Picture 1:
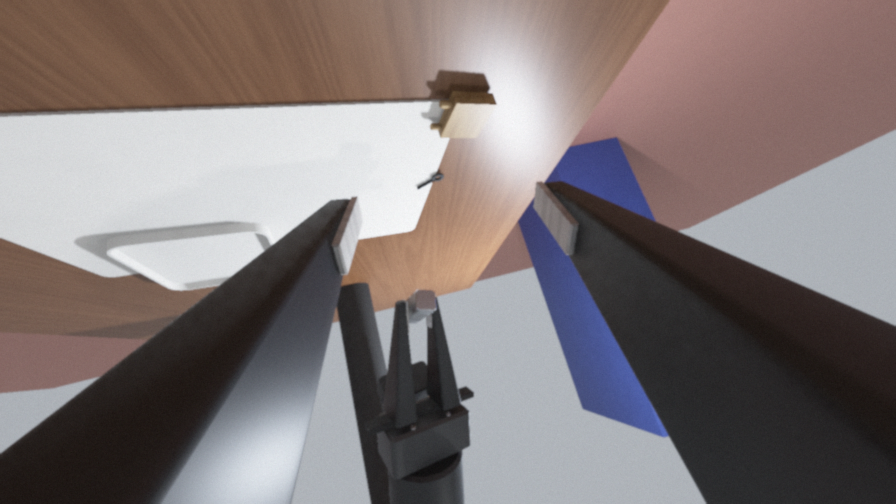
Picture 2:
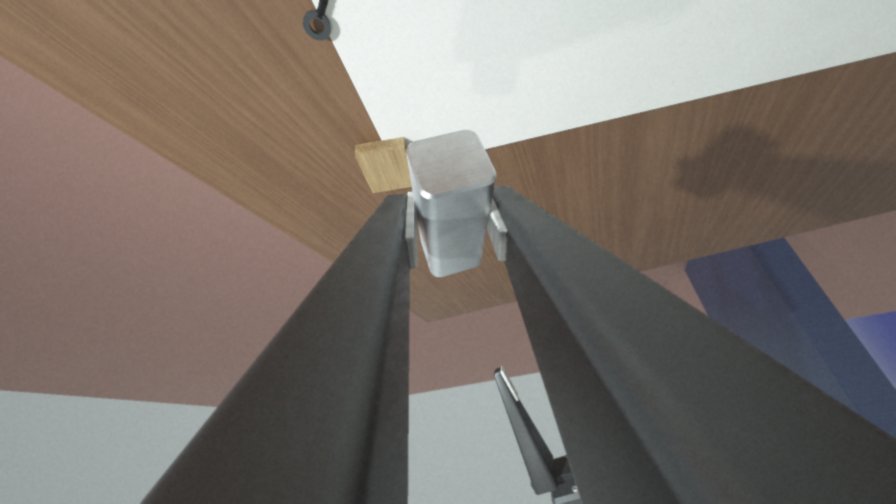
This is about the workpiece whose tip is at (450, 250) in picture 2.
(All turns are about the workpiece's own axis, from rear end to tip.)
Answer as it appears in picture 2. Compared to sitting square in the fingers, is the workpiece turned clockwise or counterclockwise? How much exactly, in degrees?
12° counterclockwise
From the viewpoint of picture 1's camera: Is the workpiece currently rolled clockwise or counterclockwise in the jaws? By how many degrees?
12° clockwise
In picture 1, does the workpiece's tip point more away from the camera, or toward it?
toward
